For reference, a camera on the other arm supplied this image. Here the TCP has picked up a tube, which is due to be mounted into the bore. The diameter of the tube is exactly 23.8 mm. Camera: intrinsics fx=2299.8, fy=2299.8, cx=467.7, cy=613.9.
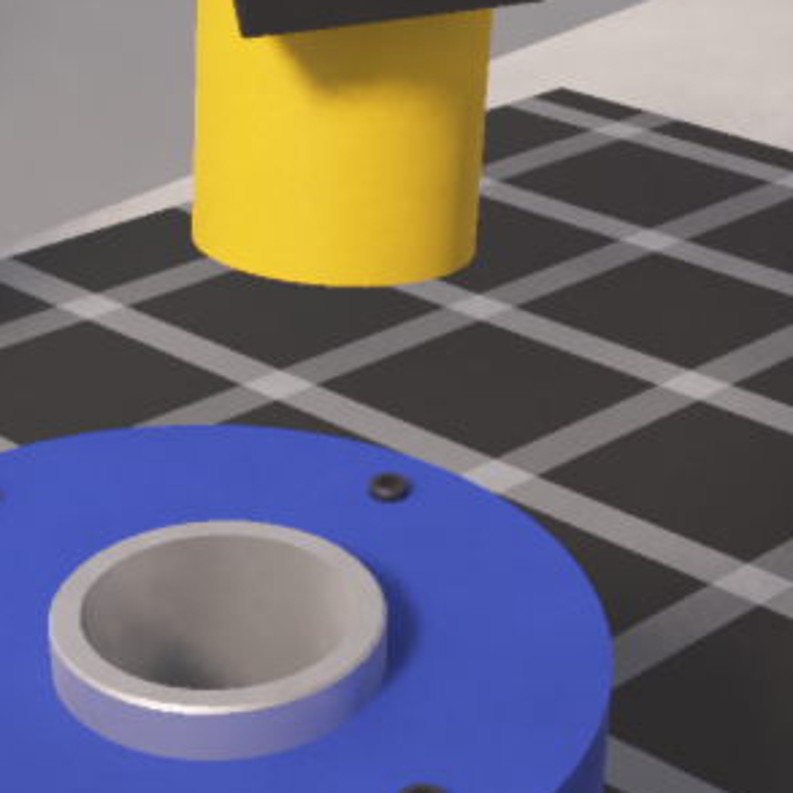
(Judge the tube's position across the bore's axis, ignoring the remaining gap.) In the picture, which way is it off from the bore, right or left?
right
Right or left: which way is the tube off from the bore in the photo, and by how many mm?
Right, 11 mm
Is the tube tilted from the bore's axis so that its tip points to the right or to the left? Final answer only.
Left
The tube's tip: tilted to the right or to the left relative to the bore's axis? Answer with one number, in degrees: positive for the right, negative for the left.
-4
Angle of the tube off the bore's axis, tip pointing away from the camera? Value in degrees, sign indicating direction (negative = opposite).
-8
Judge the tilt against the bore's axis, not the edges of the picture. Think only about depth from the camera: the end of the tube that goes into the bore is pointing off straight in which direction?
Toward the camera
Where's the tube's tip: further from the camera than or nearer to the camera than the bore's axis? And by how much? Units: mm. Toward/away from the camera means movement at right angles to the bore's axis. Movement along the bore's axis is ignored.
Nearer, 5 mm
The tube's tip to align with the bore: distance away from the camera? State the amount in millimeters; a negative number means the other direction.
5
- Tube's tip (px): [334, 240]
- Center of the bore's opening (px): [218, 608]
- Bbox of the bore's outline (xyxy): [79, 534, 354, 689]
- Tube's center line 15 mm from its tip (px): [343, 63]
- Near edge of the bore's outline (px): [217, 690]
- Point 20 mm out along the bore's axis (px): [209, 427]
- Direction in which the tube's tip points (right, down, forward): [-0.07, 0.89, 0.44]
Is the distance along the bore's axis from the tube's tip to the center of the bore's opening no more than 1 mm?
No
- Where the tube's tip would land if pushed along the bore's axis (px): [338, 632]
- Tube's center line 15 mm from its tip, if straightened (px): [332, 71]
